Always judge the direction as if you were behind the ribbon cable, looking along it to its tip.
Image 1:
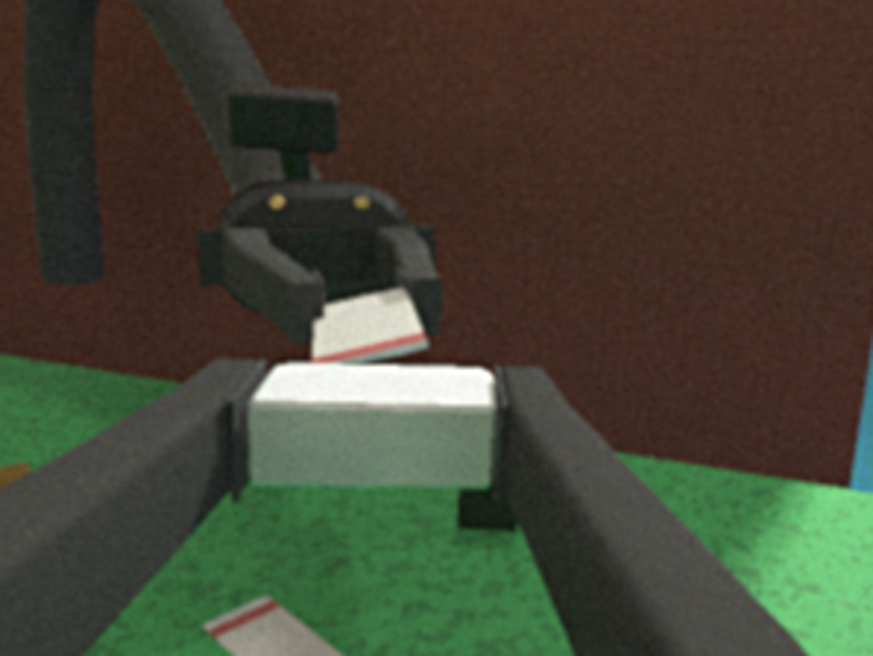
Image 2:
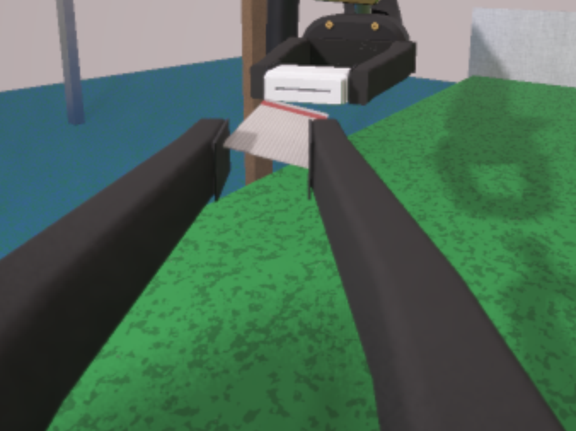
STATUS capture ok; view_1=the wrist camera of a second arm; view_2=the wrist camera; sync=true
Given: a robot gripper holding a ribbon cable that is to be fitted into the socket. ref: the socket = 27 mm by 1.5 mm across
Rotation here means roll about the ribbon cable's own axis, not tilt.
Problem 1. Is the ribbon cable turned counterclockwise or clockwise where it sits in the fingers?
clockwise
